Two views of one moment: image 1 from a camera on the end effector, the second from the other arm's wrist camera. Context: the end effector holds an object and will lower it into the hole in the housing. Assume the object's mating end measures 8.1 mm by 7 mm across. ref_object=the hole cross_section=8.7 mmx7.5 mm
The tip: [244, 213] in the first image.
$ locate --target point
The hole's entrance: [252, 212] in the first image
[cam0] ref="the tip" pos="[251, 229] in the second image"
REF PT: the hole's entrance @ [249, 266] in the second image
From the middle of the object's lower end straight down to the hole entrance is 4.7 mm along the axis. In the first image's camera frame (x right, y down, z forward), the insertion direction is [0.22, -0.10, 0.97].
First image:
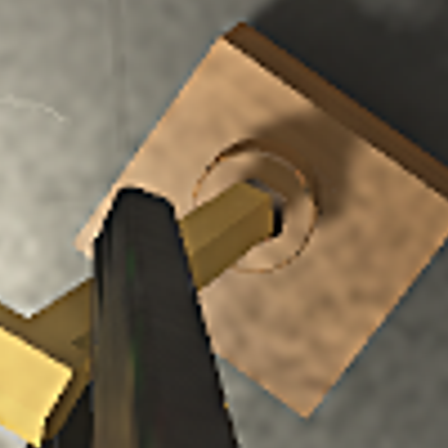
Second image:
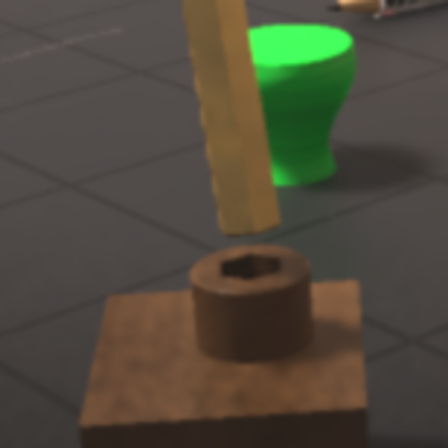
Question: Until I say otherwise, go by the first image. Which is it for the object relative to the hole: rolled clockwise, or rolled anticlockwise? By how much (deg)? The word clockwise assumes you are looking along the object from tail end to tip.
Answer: 11° anticlockwise
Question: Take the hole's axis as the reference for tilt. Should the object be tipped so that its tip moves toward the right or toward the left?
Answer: Its tip should move toward the left.
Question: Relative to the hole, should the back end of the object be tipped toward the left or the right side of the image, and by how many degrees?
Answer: Toward the right side, 9 degrees
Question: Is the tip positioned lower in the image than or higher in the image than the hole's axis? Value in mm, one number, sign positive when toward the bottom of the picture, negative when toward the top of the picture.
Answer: -0.9
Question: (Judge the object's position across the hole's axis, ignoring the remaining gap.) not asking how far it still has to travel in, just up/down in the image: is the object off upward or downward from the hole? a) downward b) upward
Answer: b
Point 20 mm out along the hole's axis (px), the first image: [231, 251]
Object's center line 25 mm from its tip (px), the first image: [176, 263]
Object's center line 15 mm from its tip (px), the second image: [231, 111]
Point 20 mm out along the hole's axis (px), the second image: [238, 115]
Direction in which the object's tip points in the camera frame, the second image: [0.14, 0.96, 0.23]
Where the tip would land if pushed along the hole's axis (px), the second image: [253, 263]
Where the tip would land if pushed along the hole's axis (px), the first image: [248, 205]
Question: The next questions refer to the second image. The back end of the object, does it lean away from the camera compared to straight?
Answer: Yes
